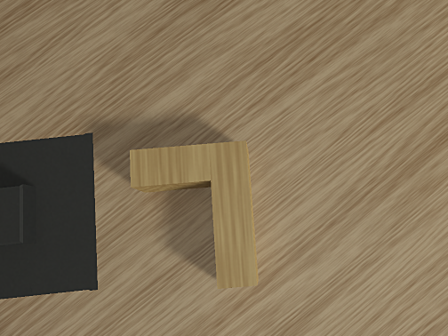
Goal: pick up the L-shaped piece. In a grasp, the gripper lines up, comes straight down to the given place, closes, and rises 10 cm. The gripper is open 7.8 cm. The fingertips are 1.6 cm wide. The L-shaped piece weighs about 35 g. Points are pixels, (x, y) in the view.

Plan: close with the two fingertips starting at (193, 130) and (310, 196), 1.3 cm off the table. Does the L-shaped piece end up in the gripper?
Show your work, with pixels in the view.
Way in: clear.
The fingers overlap it by 1.0 cm from their tips.
They meet a corner or a slope.
That's too steep for friction to hold.
Answer: No
